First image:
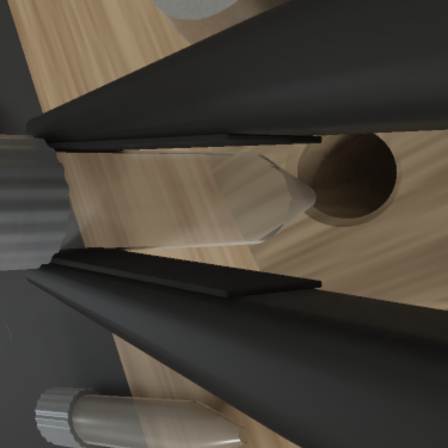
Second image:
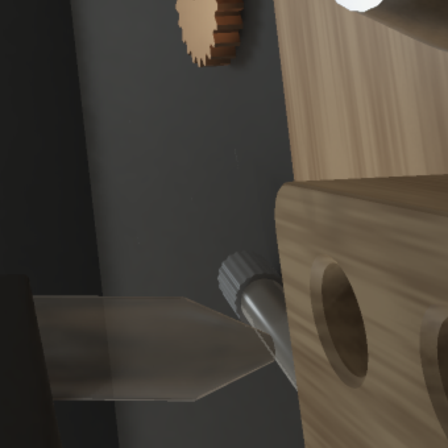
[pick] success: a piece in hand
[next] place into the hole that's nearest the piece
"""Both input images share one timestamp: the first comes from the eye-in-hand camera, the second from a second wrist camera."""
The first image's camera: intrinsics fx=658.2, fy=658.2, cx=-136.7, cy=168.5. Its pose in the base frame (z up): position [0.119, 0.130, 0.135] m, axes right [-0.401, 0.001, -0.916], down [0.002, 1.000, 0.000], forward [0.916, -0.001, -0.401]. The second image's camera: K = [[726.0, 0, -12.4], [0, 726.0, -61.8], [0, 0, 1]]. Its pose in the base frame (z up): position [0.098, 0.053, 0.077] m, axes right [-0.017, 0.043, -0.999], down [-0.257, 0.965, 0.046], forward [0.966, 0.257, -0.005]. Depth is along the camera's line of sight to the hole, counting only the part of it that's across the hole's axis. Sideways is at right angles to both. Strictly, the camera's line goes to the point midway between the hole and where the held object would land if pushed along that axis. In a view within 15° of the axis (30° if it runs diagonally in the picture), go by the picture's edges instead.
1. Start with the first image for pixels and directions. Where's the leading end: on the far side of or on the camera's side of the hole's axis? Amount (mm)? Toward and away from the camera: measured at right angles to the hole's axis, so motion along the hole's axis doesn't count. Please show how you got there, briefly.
The first image: leading end at x=305, y=196, hole at x=338, y=172
The second image: leading end at x=271, y=347, hole at x=336, y=318
Let g be the gap along the axis, d the offset away from the first image's camera, and s the offset downward in the first image
s ≈ 3.5 mm
In the first image it looks 3.9 mm out along the axis: 0.51 g + 0.86 d - 0.02 s = 3.9
In the second image it looks 9.0 mm out along the axis: 0.93 g + 0.28 d + 0.25 s = 9.0
Solving: g = 8.9 mm, d = -0.7 mm
Answer: camera's side, 0.7 mm
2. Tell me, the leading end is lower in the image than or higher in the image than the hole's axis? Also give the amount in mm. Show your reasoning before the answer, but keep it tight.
Leading end at x=305, y=196, hole at x=338, y=172
Gap along the axis ≈ 9.0 mm
Pushed straight in, it lands at x=344, y=195
Its miss has a component of 23.7 px down in the image
Scale that way ≈ 6.77 px/mm
Offset = 23.7 / 6.77 = 3.5 mm
Answer: lower, 3.5 mm
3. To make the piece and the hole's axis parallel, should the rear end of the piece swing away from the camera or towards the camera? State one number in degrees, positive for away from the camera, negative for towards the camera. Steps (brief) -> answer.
If it were straight, the piece would be seen about 33° from end-on
It's seen about 36° from end-on
Its rear end leans 36 - 33 = 3° away from the camera, so its leading end points towards the camera
Answer: -3
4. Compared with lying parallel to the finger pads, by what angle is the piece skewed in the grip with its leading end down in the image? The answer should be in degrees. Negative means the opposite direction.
0
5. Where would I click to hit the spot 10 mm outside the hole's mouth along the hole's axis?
x=294, y=172
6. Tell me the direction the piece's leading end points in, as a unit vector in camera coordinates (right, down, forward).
[0.94, 0.00, 0.34]
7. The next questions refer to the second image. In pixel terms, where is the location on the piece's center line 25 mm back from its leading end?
x=87, y=346
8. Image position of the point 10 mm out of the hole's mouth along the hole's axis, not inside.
x=263, y=322
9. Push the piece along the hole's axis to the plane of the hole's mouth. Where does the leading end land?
x=337, y=344
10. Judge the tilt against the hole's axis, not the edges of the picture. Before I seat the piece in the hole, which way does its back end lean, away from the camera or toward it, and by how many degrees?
Away from the camera, by 3 degrees.
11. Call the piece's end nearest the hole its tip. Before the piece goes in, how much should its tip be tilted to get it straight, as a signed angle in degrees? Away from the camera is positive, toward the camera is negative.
+3°
